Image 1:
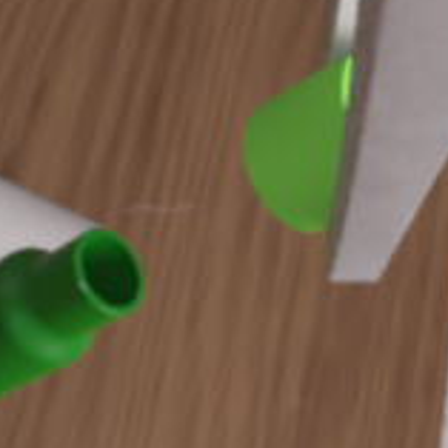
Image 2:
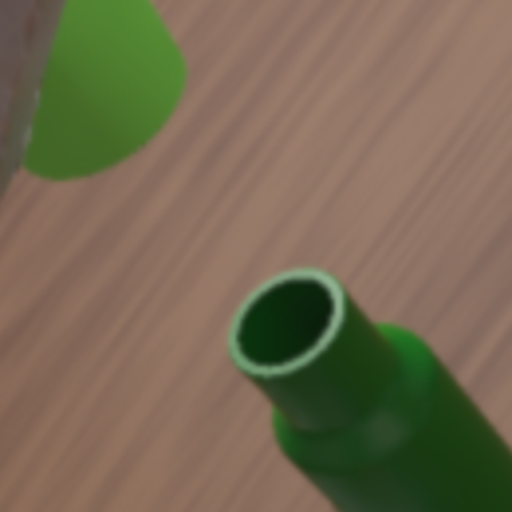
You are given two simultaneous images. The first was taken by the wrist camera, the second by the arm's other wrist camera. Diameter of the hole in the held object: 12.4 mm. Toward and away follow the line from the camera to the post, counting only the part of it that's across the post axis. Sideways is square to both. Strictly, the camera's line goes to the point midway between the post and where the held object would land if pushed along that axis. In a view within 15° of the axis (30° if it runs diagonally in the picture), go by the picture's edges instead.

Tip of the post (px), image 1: (110, 271)
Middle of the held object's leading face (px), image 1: (292, 167)
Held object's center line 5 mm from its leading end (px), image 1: (325, 150)
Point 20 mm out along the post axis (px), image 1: (218, 212)
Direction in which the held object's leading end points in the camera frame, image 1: [-0.64, 0.17, 0.75]
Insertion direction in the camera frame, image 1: [-0.69, 0.23, 0.68]
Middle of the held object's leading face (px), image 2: (99, 108)
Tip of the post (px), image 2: (284, 321)
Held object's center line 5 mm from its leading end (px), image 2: (70, 65)
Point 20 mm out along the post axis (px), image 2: (173, 196)
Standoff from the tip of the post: 32.4 mm
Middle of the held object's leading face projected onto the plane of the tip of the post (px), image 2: (290, 323)
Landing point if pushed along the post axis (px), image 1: (106, 268)
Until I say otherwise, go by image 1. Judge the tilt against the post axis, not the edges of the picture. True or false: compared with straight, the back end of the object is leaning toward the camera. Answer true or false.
true
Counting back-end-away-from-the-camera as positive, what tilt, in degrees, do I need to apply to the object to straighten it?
6 degrees
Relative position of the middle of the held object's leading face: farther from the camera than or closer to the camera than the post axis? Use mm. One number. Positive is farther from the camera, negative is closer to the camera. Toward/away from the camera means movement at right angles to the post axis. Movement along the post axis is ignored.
-0.4
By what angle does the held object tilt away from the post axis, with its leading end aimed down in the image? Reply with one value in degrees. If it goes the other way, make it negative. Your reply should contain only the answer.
-1
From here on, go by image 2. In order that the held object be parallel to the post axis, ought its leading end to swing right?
Yes
